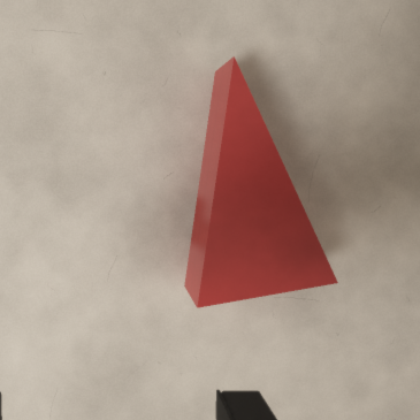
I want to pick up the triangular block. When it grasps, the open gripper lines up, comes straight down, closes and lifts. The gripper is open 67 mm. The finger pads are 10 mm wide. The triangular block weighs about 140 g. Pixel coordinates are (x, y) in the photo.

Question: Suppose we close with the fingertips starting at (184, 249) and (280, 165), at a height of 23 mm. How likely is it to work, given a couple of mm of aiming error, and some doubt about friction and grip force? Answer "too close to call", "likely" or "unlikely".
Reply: too close to call
